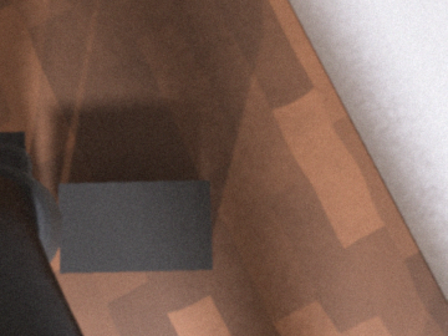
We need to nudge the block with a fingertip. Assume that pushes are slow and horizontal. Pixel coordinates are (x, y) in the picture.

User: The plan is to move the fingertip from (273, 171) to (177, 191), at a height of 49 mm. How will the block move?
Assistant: It slides, and turns counterclockwise by about 5° (seen from above).
